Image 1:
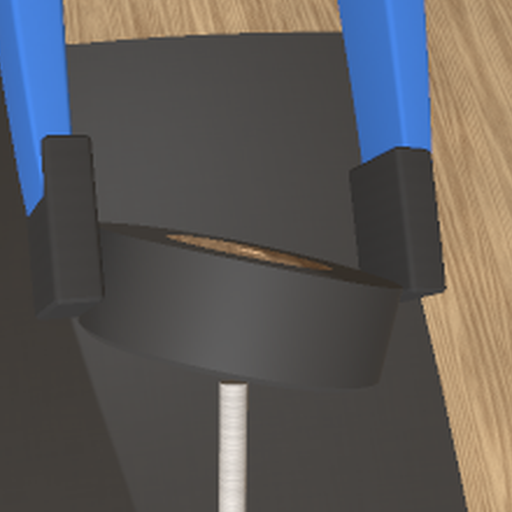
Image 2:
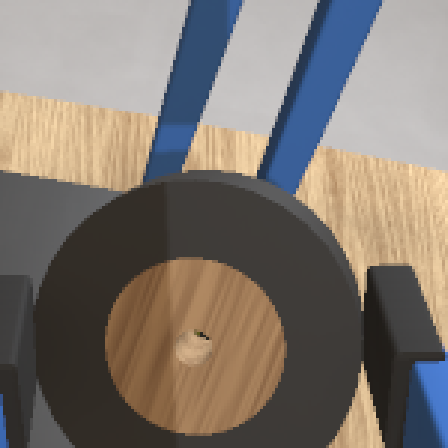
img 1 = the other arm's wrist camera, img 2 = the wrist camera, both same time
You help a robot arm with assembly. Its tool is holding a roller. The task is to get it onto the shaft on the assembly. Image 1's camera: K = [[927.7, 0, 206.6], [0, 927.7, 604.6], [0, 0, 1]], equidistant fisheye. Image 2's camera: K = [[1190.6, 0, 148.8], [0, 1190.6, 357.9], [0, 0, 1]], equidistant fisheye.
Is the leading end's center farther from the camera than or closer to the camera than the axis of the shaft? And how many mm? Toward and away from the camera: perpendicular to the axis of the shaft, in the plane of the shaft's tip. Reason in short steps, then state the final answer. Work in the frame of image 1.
Image 1: leading end at (229,349), shaft at (233,382)
Image 2: leading end at (209,323), shaft at (176,369)
Let g be the gap along the axis, d the offset away from image 1's camera, and s the offset to the right in image 1
s ≈ -0.7 mm
In image 1 it looks 4.5 mm out along the axis: 0.98 g + 0.2 d = 4.5
In image 2 it looks -5.9 mm out along the axis: 0.34 g + 0.86 d - 0.38 s = -5.9
Solving: g = 6.6 mm, d = -9.8 mm
So: Closer, 9.8 mm
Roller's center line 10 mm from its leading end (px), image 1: (244,277)
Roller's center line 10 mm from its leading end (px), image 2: (198,341)
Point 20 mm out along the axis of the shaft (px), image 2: (178,423)
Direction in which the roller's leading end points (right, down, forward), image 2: [0.18, -0.25, 0.95]
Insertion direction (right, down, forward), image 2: [0.01, -0.33, 0.94]
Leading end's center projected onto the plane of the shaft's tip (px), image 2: (207,309)
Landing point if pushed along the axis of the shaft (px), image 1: (228,396)
